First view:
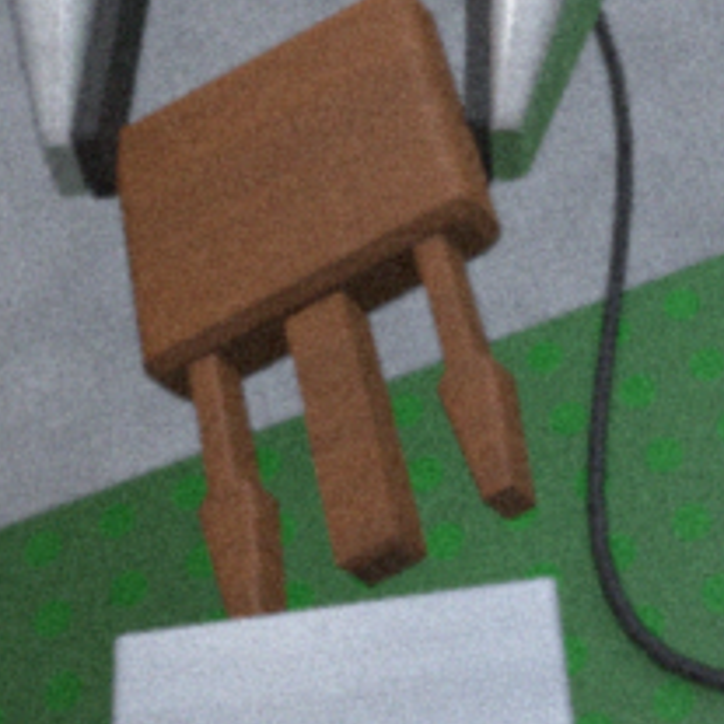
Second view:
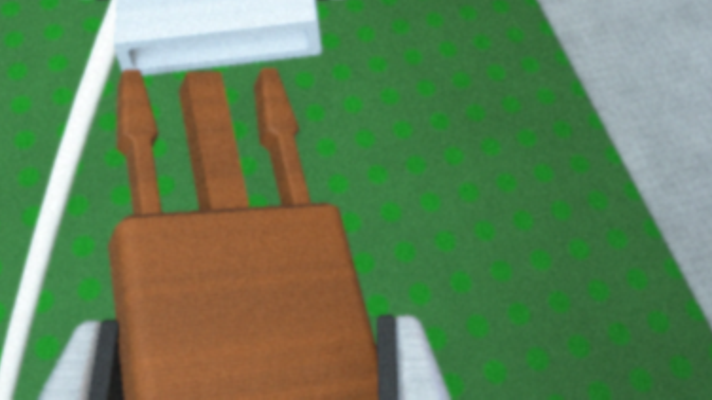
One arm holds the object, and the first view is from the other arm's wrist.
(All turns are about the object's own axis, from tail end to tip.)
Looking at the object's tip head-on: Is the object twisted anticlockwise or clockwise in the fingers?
Anticlockwise

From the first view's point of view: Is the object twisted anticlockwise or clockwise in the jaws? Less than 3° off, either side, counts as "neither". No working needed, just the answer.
Anticlockwise

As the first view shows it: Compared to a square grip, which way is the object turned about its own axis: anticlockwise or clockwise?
Anticlockwise
